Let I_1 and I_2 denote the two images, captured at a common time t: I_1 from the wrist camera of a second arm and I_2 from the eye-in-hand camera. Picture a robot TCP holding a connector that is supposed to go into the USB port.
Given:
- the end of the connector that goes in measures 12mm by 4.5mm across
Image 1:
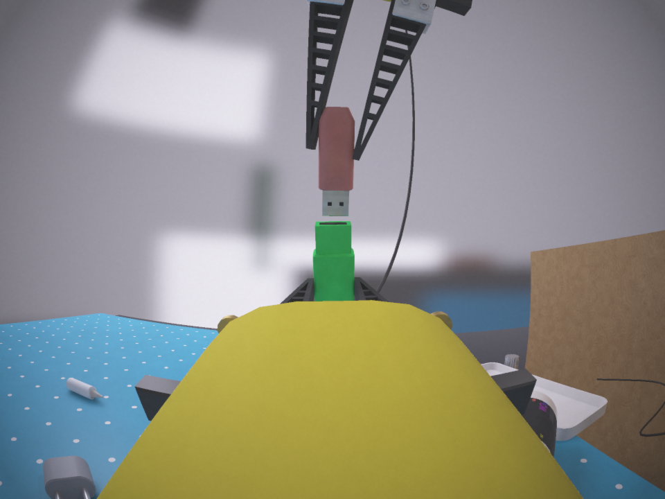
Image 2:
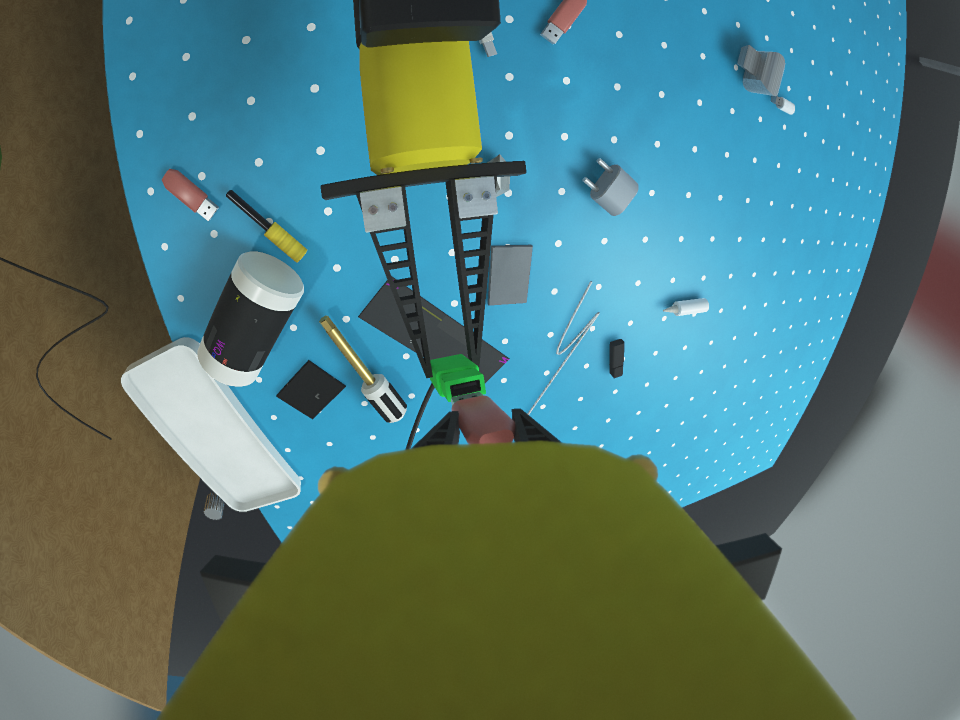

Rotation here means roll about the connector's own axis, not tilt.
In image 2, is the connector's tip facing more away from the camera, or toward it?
Away

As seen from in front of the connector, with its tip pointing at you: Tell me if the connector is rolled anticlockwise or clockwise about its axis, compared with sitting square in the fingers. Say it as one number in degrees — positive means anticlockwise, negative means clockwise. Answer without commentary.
-6.8
